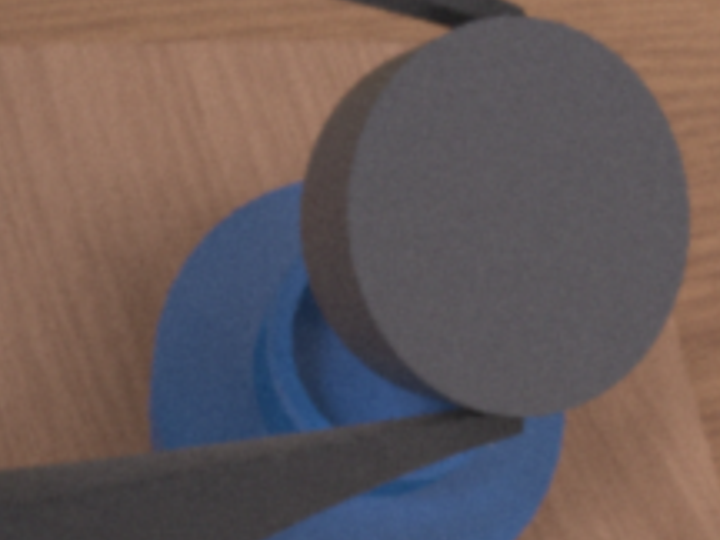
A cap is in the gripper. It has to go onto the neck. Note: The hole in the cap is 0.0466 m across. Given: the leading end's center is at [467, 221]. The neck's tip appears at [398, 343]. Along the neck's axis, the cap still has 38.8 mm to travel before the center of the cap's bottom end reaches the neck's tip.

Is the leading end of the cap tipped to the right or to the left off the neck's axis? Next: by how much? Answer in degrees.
12° left
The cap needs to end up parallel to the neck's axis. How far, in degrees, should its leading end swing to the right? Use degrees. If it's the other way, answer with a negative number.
12
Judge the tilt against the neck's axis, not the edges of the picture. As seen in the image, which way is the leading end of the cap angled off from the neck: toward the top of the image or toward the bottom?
top
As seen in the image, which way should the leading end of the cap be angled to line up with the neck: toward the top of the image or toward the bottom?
bottom
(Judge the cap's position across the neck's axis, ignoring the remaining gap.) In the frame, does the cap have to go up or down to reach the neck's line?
It has to go down in the frame.
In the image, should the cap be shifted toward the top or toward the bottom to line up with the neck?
Toward the bottom
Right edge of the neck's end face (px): [516, 374]
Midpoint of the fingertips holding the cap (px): [505, 219]
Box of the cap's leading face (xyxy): [299, 43, 612, 401]
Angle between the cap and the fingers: 68°
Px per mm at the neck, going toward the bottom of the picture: 5.7
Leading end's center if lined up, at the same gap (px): [470, 263]
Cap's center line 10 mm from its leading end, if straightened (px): [492, 191]
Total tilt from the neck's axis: 21°
